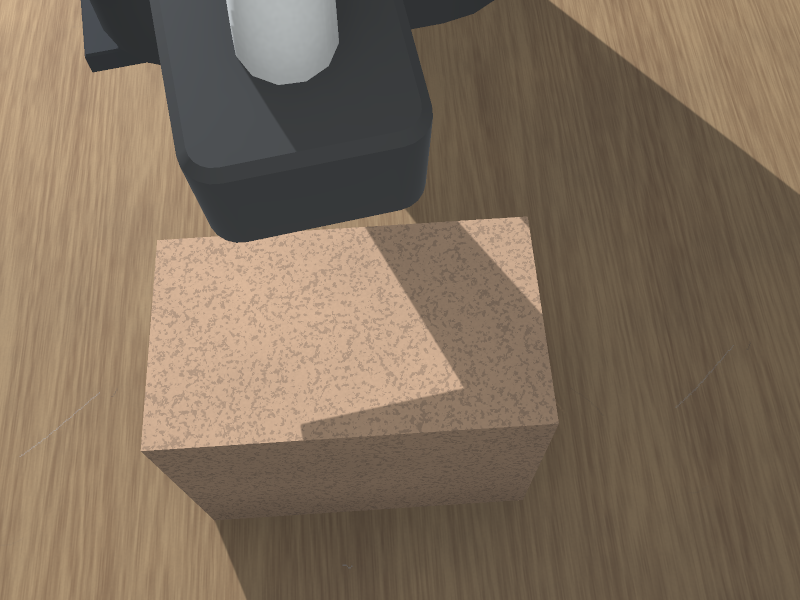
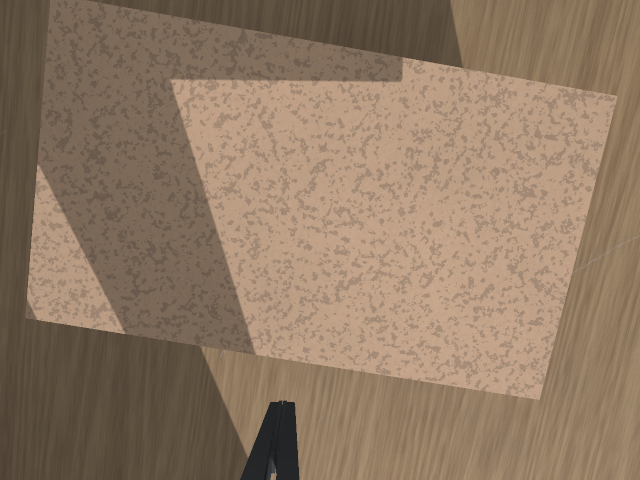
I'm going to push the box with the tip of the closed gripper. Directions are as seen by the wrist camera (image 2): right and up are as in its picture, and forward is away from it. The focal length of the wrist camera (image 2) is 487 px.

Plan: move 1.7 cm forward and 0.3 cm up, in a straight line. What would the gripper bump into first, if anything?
Nothing

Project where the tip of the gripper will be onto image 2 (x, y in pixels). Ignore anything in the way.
(286, 384)

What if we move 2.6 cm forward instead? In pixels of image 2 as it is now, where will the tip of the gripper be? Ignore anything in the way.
(288, 384)

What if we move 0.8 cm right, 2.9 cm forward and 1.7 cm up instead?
(309, 335)
